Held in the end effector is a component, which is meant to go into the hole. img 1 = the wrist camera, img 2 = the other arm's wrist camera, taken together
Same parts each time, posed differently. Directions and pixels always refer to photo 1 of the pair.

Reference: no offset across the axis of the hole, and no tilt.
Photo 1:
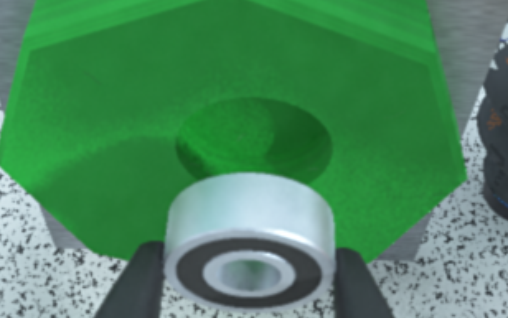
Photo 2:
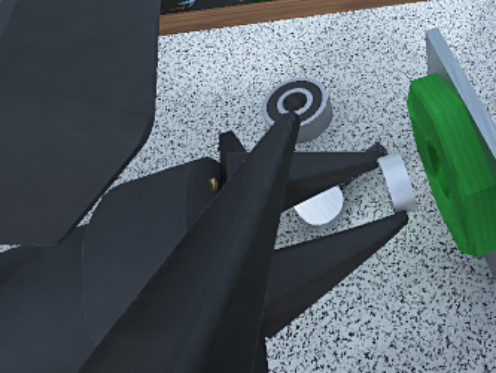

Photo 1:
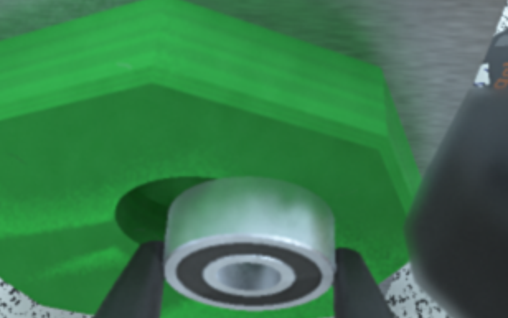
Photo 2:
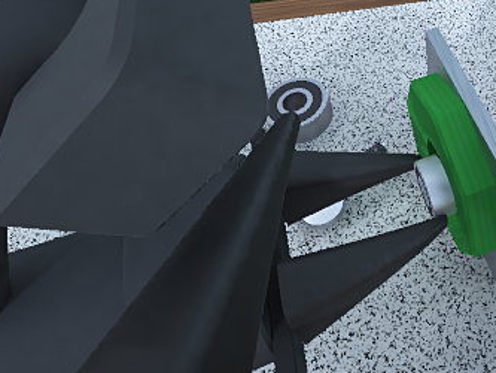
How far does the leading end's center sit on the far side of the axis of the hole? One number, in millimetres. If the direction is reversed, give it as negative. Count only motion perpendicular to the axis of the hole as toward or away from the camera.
-1
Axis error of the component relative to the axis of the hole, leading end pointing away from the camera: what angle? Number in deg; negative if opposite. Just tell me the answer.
0.0

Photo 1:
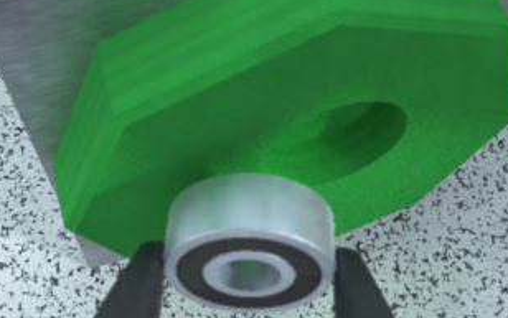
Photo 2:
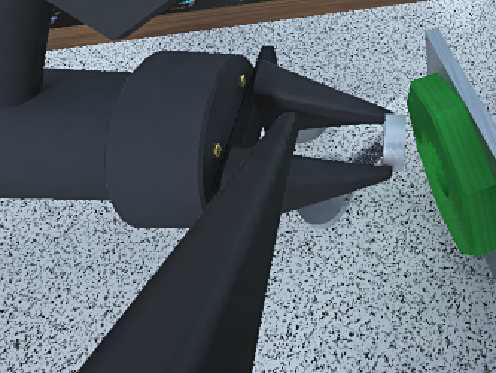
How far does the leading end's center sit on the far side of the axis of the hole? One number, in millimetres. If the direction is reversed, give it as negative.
-5
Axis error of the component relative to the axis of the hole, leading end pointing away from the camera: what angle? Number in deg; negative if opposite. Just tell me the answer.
13.8

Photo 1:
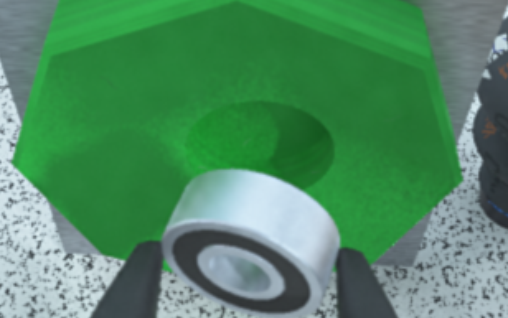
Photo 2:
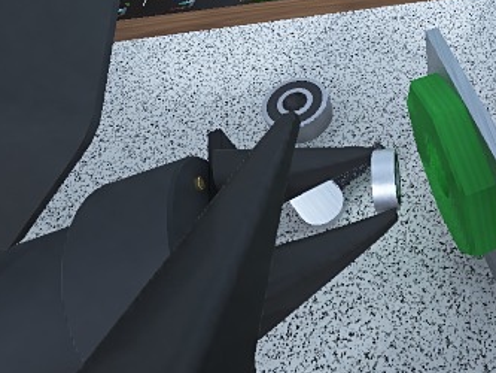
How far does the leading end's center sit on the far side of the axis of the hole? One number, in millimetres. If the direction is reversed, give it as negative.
-4
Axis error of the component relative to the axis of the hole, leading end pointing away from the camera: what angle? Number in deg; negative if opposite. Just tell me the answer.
-1.2
